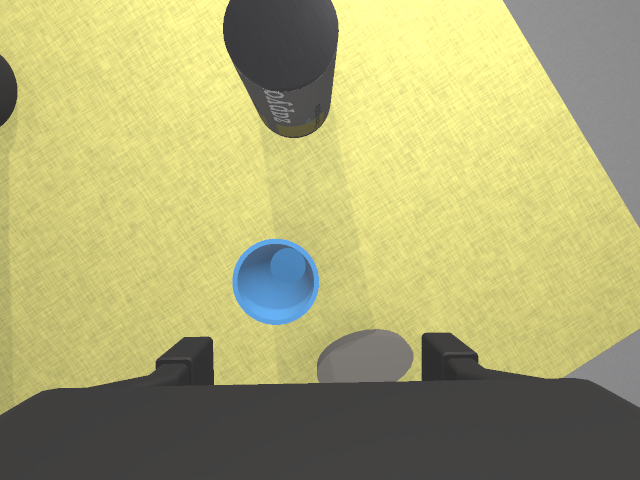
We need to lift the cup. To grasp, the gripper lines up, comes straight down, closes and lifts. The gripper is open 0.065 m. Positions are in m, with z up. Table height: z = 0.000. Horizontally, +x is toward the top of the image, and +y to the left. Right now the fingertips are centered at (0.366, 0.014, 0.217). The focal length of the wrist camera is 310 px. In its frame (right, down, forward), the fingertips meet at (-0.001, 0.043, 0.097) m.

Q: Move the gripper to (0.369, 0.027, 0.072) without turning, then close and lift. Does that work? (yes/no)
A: no

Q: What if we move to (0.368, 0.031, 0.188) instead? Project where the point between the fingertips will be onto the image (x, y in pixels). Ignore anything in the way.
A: (276, 336)

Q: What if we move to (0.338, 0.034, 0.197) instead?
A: (266, 423)

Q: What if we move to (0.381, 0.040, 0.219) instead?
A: (236, 329)

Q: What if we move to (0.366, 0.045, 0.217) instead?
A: (219, 375)

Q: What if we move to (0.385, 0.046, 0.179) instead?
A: (244, 291)

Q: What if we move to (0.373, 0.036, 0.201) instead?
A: (258, 335)

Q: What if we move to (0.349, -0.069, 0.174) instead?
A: (499, 365)

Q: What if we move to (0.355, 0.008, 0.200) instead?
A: (335, 381)
